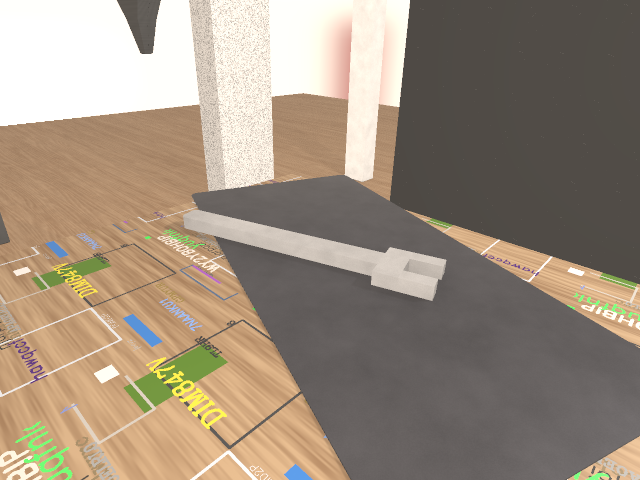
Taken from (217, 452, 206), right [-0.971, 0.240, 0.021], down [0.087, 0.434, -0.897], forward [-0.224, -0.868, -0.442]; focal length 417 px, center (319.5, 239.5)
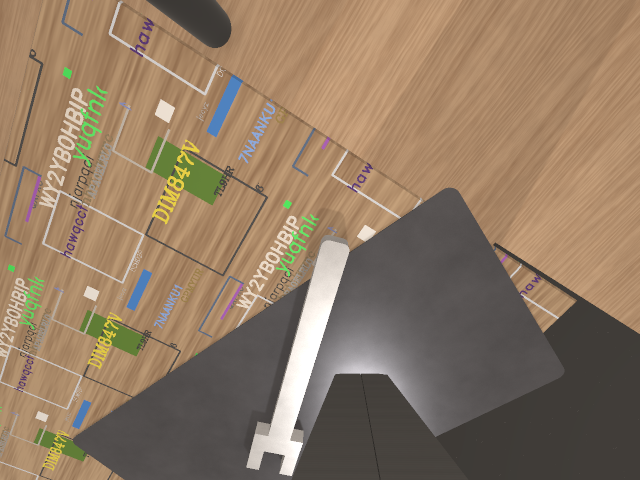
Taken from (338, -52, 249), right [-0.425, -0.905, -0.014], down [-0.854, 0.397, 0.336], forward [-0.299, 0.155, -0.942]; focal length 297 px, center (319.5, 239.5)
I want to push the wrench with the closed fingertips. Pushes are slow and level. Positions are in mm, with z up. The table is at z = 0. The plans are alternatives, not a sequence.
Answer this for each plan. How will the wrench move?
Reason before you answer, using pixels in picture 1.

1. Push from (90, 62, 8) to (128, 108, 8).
Center of mass: (309, 247)
Path: (343, 237) to (320, 261)
Looking along the push, its line passes 22 mm left of the center of mass.
Pushing on the left turns it clockwise.
Answer: It slides, and turns clockwise by about 15° (seen from above).

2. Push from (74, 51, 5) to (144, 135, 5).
Center of mass: (309, 247)
Path: (354, 234) to (310, 279)
Looking along the push, its line passes 28 mm left of the center of mass.
Pushing on the left turns it clockwise.
Answer: It slides, and turns clockwise by about 25° (seen from above).

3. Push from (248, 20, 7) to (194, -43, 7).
Center of mass: (309, 247)
Path: (194, 234) to (240, 209)
Looking along the push, its line passes 126 mm left of the center of mass.
Pushing on the left turns it clockwise.
Answer: It slides, and turns clockwise by about 20° (seen from above).

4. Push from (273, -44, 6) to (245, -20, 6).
Center of mass: (309, 247)
Path: (174, 214) to (197, 220)
Looking along the push, its line passes 1 mm right of the center of mass.
That leaves almost no lever to turn it.
Answer: It slides along with almost no turn.
